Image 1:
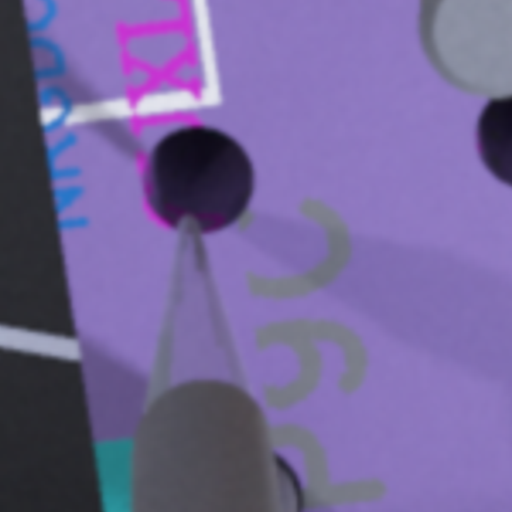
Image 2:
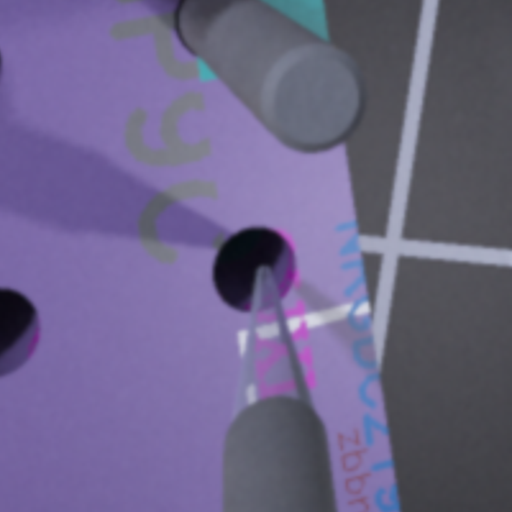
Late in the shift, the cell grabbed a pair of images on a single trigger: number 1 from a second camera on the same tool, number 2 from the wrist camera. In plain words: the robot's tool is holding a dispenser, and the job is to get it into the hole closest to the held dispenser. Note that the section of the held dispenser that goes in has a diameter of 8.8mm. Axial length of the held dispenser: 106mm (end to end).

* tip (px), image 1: [188, 225]
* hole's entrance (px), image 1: [198, 180]
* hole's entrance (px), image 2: [254, 269]
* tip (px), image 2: [264, 273]
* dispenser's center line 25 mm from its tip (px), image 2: [270, 357]
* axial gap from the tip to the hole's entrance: 7 mm
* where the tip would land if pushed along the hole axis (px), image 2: [254, 258]
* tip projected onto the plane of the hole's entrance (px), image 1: [197, 193]

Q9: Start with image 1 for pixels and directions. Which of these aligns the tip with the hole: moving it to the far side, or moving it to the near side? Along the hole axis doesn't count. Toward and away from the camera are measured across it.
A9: near side

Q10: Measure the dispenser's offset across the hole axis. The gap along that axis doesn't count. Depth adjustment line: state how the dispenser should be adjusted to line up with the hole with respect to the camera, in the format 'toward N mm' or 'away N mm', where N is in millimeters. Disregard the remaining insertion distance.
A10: toward 1 mm

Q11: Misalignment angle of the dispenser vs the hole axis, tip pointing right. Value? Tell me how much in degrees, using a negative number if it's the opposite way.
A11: -7

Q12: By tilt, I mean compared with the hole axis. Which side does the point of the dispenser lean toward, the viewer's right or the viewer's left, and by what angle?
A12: The viewer's left, 7°

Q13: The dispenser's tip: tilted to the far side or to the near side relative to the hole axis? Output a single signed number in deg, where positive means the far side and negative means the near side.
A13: 7

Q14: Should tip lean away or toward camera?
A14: toward

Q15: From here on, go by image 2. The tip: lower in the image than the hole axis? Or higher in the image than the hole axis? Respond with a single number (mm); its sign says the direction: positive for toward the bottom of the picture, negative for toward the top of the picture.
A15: -1
